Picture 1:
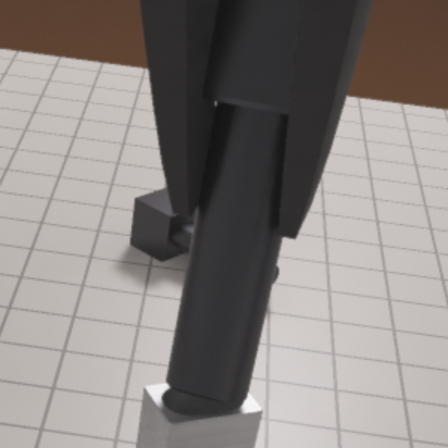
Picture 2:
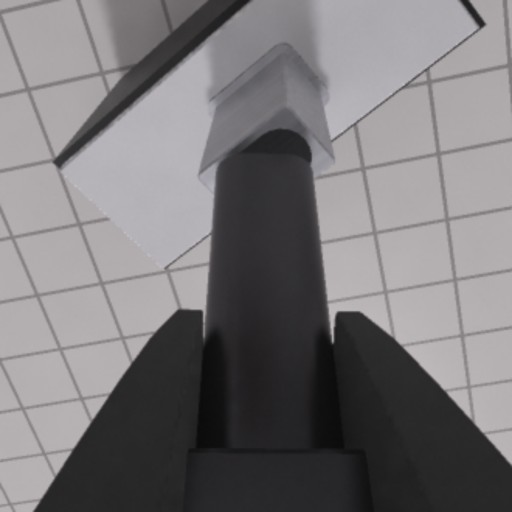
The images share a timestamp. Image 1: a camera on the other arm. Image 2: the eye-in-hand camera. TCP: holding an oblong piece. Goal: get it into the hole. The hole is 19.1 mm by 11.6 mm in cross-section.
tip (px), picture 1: (205, 391)
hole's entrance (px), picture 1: (203, 398)
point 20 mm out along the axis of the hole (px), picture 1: (218, 316)
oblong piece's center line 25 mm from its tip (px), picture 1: (229, 276)
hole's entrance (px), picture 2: (265, 169)
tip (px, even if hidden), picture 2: (264, 174)
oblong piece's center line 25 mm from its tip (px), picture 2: (266, 278)
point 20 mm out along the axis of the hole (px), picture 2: (264, 220)
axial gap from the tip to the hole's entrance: 1.6 mm
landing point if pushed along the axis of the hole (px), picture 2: (264, 170)
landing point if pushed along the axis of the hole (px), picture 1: (204, 397)
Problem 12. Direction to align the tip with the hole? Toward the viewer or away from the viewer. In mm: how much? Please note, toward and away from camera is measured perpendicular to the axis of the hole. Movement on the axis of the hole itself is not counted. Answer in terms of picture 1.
0.2 mm toward
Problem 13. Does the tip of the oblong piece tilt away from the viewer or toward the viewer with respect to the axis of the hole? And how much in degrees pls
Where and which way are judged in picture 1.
16° toward
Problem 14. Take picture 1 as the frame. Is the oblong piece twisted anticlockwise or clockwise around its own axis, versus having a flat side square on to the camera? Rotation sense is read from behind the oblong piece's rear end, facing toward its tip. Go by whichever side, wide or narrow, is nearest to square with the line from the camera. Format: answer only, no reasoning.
clockwise
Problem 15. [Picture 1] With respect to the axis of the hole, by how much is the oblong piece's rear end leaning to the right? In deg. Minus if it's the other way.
1
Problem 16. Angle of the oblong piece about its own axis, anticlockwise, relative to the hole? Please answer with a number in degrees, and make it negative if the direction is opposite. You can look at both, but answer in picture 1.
-43
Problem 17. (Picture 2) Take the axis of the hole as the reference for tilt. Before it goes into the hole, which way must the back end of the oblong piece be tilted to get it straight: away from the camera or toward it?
The back end must be tilted 16° toward the camera.
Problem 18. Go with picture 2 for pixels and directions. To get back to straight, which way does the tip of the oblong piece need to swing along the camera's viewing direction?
Away from the camera
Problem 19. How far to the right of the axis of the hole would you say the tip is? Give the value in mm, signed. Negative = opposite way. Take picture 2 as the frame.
-0.2
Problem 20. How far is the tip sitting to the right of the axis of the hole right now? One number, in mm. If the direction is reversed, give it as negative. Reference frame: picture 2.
-0.2
